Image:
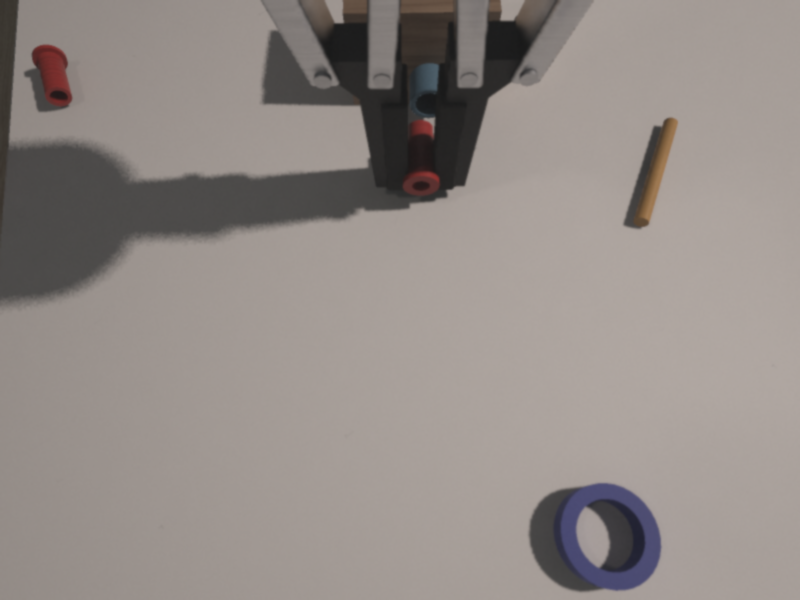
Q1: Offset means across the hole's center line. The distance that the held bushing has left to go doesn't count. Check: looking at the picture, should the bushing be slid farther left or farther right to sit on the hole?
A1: Farther right
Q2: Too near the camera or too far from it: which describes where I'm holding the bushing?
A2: Too near the camera.
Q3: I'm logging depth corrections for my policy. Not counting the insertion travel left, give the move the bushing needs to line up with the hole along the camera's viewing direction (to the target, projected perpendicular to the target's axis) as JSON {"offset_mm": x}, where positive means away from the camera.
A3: {"offset_mm": 2.7}
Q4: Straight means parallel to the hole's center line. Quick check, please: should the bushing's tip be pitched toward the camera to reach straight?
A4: No
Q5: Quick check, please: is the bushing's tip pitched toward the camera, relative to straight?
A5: Yes
